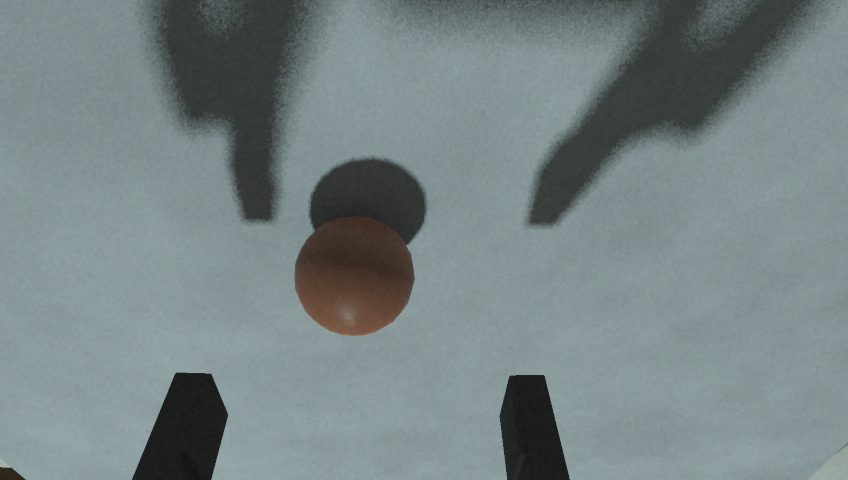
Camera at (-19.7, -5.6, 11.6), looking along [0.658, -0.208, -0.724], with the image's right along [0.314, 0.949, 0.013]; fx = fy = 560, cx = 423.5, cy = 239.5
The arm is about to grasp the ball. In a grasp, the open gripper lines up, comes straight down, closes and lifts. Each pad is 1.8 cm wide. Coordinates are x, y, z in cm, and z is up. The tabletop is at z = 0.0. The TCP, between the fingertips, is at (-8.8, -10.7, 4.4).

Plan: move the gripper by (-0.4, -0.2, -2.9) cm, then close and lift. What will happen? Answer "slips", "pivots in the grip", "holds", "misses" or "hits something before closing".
holds

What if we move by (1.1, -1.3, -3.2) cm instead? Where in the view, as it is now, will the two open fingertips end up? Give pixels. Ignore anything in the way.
(230, 323) and (458, 326)

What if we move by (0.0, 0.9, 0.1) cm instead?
(252, 391) and (540, 393)

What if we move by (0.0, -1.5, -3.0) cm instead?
(199, 310) and (439, 312)

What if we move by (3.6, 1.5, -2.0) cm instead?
(346, 384) and (569, 386)

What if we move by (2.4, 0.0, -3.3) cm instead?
(289, 338) and (507, 339)

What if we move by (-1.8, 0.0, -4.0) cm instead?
(221, 227) and (472, 230)

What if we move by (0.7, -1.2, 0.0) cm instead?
(193, 416) and (463, 417)
